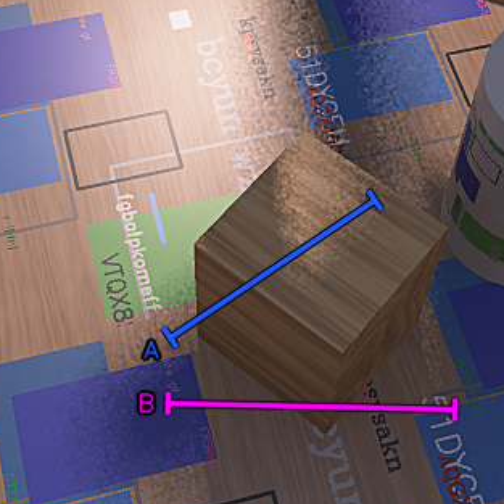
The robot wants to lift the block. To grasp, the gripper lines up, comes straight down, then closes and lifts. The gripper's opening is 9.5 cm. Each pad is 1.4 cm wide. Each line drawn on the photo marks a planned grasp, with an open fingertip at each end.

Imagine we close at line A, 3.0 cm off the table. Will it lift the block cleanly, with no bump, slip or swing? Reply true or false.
true
